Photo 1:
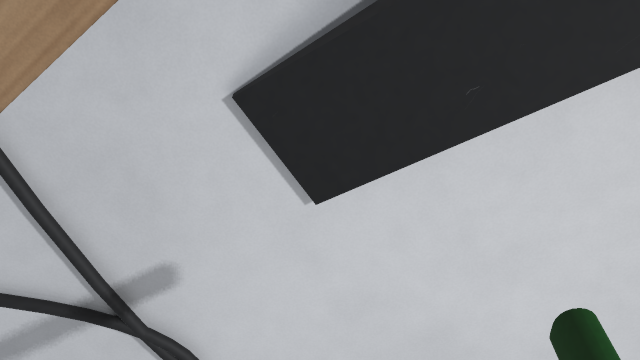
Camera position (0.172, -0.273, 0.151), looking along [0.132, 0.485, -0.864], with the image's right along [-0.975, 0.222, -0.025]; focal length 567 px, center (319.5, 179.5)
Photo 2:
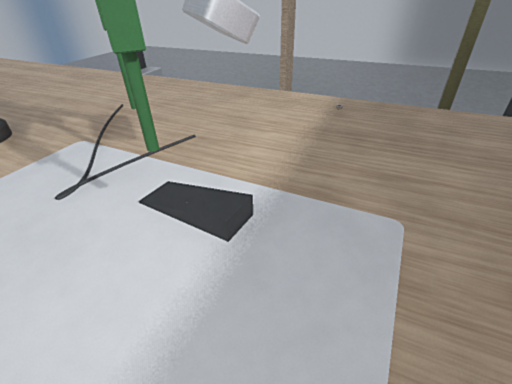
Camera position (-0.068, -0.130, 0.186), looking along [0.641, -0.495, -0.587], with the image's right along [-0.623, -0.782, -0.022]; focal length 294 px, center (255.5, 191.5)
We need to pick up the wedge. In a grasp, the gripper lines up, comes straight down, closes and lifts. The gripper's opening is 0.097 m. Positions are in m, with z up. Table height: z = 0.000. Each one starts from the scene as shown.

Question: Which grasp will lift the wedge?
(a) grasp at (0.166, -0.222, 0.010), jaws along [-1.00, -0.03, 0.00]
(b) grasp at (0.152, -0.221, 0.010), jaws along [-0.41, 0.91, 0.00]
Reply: (b)

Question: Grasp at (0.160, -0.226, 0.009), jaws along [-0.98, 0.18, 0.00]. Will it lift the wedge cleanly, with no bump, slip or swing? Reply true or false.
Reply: false

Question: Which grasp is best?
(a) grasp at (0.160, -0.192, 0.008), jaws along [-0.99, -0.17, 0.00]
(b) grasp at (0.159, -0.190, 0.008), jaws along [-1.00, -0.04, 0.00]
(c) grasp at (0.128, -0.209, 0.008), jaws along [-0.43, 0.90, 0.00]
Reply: (c)

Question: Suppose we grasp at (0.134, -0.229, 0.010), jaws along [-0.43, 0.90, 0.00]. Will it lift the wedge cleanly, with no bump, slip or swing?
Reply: Yes.

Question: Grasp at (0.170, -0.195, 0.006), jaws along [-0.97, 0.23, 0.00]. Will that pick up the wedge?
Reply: No.

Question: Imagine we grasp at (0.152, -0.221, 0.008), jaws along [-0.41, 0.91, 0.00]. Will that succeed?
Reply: Yes.

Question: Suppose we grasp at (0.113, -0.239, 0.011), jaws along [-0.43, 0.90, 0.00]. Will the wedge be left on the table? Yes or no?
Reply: No

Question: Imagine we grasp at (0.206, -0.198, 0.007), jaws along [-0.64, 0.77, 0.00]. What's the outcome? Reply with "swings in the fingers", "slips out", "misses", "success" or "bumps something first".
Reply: misses

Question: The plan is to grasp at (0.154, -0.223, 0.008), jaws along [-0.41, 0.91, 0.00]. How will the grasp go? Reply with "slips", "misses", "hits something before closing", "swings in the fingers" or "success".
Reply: success
